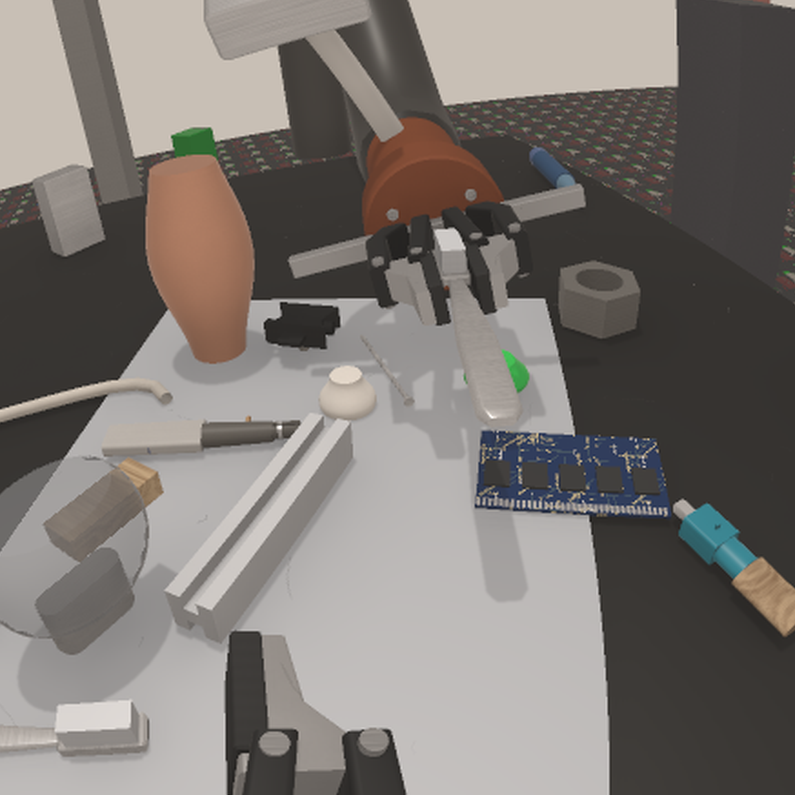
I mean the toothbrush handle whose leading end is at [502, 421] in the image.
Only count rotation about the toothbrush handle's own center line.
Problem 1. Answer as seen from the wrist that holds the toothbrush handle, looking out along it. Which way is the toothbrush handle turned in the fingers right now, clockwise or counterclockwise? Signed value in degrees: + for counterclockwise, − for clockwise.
+10
